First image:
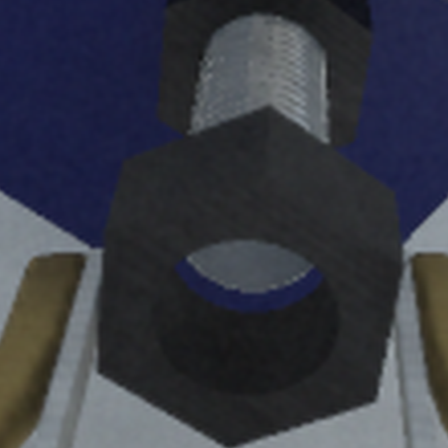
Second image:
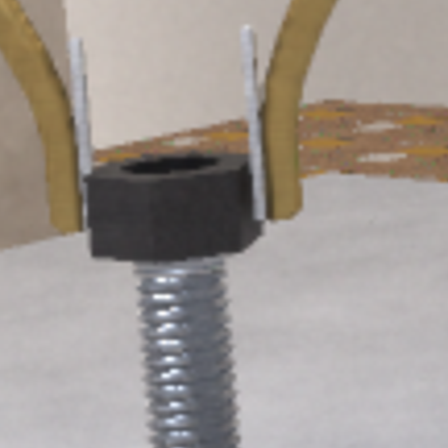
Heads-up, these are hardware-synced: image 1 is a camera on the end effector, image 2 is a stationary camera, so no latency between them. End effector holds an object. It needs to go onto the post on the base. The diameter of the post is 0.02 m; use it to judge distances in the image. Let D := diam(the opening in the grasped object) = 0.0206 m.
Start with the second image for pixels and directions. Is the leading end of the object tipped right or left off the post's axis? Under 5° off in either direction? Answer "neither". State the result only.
neither
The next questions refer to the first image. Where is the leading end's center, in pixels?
(251,241)
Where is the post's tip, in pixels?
(252,228)
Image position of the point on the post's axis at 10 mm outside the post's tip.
(249,271)
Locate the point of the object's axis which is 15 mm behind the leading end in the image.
(246,310)
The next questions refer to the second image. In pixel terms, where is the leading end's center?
(178,246)
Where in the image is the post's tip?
(179,261)
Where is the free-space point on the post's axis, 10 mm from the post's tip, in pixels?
(175,213)
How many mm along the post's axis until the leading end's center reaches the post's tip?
3 mm
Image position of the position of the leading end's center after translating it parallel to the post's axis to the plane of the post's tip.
(179,261)
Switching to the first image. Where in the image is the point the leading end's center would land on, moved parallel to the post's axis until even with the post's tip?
(252,229)
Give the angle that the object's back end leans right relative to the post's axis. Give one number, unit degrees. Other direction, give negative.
0
